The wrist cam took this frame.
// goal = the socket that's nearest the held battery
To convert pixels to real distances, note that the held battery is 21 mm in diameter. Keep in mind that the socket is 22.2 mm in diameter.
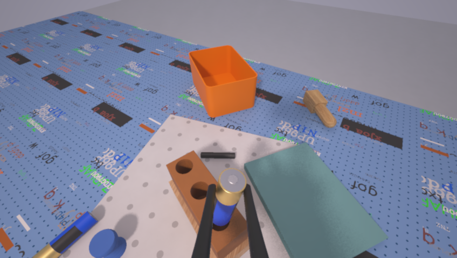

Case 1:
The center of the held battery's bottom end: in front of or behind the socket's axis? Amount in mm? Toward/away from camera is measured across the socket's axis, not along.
0.6 mm behind
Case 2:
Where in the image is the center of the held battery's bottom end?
(220, 214)
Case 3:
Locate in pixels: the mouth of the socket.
(219, 219)
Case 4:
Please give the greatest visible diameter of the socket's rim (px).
23
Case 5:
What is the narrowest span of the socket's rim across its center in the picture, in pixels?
21
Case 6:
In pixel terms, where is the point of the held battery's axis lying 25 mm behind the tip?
(223, 204)
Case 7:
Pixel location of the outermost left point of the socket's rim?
(208, 221)
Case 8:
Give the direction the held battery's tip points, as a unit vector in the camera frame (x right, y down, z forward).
[-0.16, 0.68, 0.71]
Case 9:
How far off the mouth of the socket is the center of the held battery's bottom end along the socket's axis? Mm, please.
Can't tell exactly at this size: roughly 0 to 23 mm. A closer look would settle it.
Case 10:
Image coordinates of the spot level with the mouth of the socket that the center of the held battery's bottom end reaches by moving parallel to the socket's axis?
(220, 218)
